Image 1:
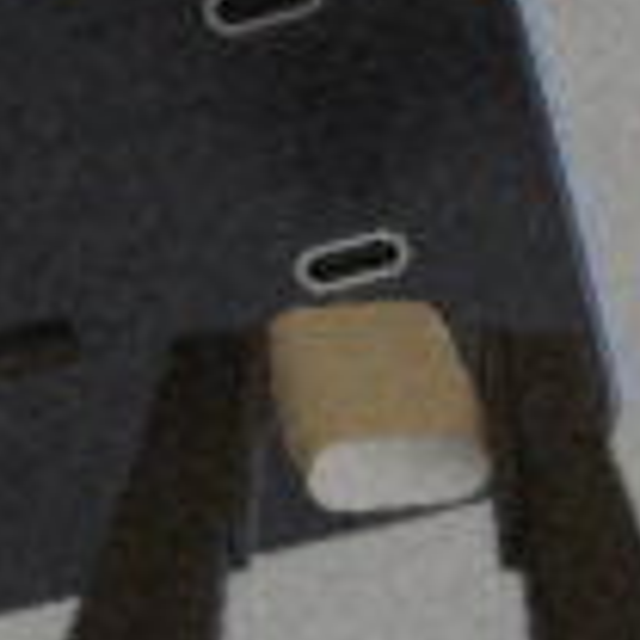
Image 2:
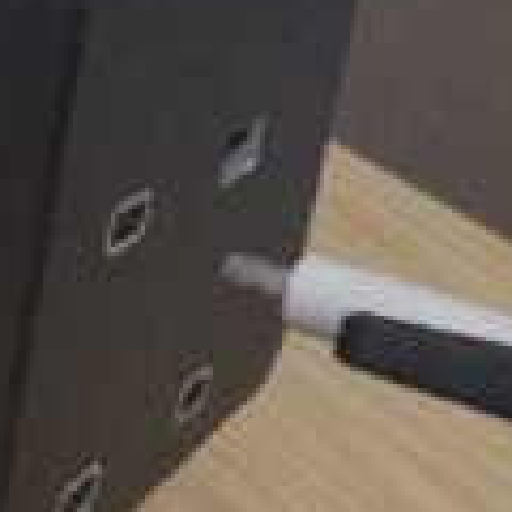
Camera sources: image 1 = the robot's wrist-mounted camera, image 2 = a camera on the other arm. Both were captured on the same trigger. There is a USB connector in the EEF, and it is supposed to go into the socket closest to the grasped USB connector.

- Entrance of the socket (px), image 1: [352, 261]
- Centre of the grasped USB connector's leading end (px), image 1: [339, 302]
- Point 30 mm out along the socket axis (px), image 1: [347, 442]
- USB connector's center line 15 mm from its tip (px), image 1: [368, 383]
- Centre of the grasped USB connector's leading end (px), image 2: [240, 269]
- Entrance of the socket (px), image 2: [128, 223]
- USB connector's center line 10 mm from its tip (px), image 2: [347, 305]
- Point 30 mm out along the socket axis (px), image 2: [473, 315]
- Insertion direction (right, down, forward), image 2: [-0.91, -0.28, 0.31]
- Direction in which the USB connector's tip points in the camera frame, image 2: [-0.83, -0.33, 0.45]
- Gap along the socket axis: 10.2 mm
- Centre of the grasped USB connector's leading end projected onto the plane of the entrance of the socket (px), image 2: [127, 238]
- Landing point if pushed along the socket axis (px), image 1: [341, 248]
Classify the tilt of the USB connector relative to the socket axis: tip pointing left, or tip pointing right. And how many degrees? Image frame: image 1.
9° left
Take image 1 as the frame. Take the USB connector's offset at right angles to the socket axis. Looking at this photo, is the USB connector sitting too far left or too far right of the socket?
It's sitting too far left.
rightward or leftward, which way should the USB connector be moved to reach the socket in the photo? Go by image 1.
rightward
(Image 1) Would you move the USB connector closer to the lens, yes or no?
No
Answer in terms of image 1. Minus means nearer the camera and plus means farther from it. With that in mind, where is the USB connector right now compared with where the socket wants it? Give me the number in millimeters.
-1.3 mm
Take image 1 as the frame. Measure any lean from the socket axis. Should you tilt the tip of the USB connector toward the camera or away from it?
toward
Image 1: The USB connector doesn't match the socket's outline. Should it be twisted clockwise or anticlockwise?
anticlockwise
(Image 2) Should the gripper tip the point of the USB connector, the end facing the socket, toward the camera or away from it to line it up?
Toward the camera
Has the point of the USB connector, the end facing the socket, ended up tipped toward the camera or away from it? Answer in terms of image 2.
Away from it
